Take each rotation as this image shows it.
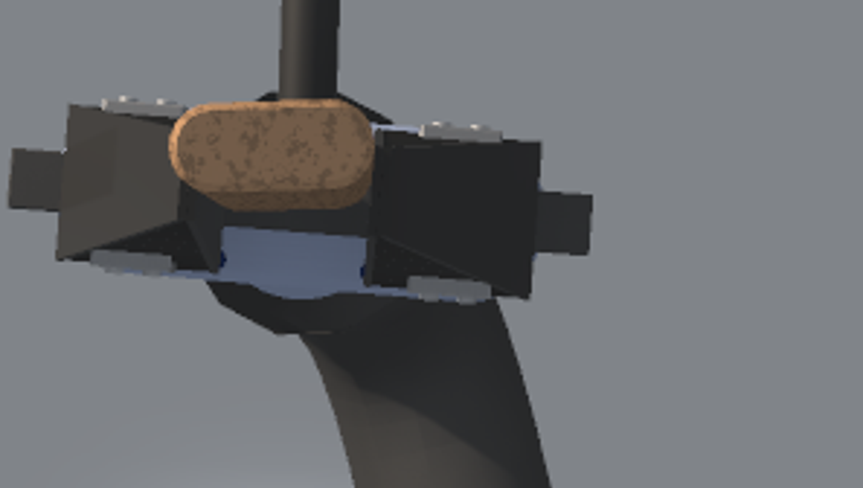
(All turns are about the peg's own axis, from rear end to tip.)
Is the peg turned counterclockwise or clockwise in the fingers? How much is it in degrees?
counterclockwise, 6°
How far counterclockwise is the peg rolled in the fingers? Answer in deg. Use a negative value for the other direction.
6
